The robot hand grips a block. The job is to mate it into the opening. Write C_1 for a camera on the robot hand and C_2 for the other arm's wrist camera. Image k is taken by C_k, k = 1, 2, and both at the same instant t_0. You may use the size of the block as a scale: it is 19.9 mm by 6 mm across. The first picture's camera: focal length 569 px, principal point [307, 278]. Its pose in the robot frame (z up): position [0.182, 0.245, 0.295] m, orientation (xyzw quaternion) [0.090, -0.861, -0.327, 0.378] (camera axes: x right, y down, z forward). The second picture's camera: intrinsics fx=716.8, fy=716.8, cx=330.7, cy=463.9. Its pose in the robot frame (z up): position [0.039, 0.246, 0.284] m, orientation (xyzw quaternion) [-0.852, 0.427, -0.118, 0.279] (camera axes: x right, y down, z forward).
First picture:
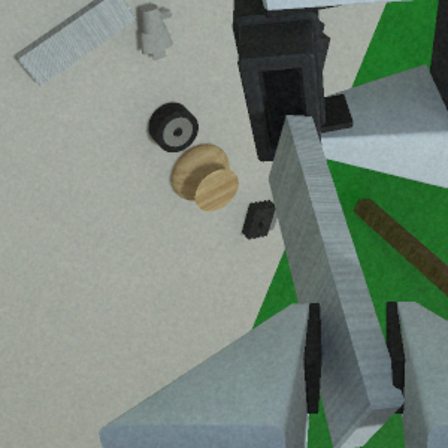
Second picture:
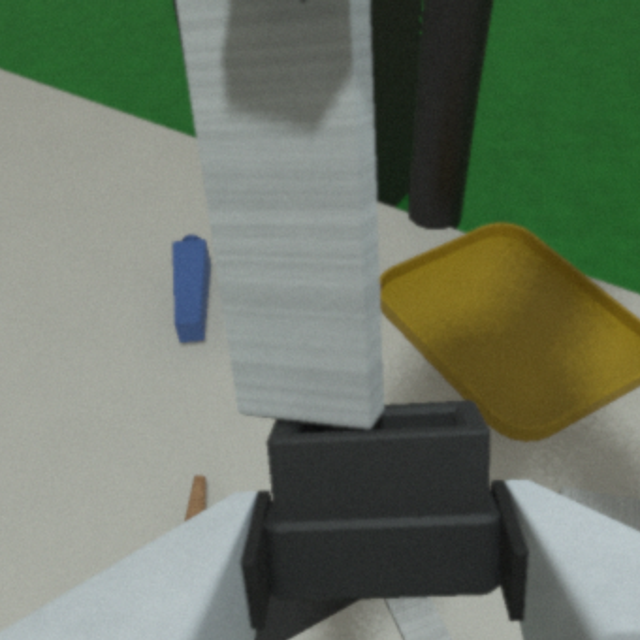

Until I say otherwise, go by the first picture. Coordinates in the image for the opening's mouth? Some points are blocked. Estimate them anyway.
[283, 114]
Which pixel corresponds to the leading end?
[288, 147]
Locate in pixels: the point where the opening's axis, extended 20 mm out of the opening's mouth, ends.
[284, 181]
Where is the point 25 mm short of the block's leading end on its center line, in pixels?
[311, 228]
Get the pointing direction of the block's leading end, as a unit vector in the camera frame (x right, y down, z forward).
[-0.21, -0.82, 0.53]
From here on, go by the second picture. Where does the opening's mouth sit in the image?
[376, 419]
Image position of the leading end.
[310, 414]
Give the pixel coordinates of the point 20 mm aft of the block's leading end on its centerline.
[297, 274]
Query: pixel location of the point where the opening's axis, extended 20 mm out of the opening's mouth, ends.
[369, 273]
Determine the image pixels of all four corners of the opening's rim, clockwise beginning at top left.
[300, 414], [453, 406], [460, 424], [294, 432]
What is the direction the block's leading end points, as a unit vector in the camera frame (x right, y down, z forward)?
[0.07, 0.86, 0.50]
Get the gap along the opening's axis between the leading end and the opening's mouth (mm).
1.1
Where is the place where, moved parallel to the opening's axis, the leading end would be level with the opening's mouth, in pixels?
[311, 422]
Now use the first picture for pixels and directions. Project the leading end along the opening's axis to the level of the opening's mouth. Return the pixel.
[288, 144]
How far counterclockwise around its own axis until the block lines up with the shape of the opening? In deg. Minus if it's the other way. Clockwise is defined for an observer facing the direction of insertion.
20
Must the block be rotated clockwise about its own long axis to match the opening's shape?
no
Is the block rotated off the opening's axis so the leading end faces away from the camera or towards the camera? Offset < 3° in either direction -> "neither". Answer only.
neither
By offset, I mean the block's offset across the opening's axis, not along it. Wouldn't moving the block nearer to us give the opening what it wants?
Yes
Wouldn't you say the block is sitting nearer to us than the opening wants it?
No
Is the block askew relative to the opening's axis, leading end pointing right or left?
left
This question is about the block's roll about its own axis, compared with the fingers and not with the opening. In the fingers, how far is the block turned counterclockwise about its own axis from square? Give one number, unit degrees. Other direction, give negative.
-20
